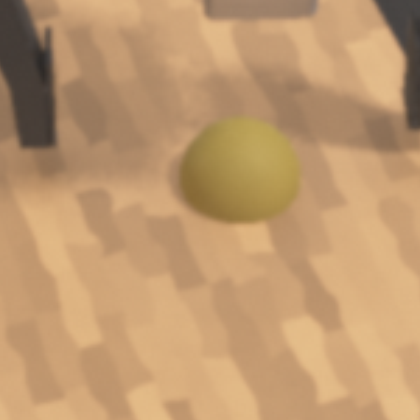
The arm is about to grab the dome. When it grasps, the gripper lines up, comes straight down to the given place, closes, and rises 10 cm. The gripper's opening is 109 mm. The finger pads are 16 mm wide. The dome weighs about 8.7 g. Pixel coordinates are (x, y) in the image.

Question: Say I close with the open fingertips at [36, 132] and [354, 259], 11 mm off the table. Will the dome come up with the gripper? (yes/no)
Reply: no
